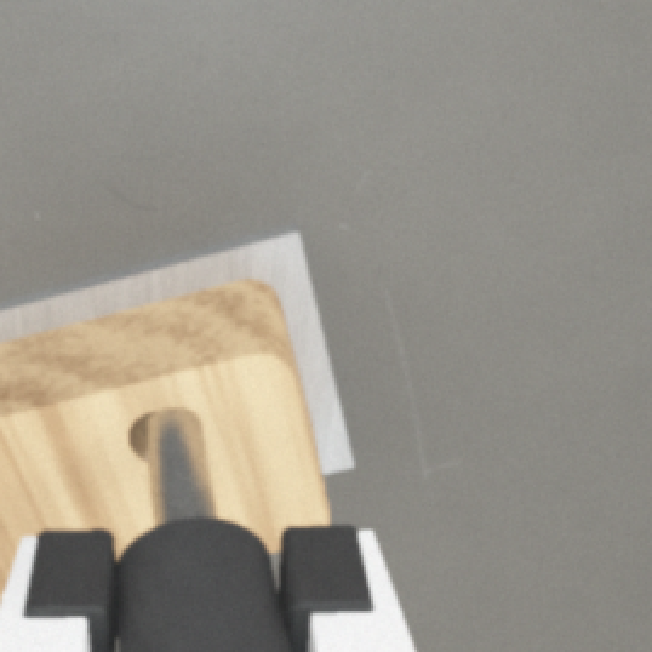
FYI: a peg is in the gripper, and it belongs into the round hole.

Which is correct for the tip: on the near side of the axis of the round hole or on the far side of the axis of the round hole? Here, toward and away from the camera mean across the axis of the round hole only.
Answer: Near side

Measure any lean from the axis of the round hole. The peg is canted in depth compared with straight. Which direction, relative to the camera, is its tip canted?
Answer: Toward the camera

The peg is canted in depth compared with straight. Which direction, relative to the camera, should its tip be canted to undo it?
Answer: Away from the camera

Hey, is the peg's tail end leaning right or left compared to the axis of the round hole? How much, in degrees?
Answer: 6° right

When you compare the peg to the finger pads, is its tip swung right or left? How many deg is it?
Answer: 5° left

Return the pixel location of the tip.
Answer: [173, 429]

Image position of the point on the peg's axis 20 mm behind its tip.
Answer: [186, 523]

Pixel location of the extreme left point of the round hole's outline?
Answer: [127, 437]

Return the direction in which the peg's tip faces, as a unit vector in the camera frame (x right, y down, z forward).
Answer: [-0.12, -0.68, 0.73]

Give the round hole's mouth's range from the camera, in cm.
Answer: 15.6 cm

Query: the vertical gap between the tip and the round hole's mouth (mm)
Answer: 0.9

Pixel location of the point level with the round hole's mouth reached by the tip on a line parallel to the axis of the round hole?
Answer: [173, 426]
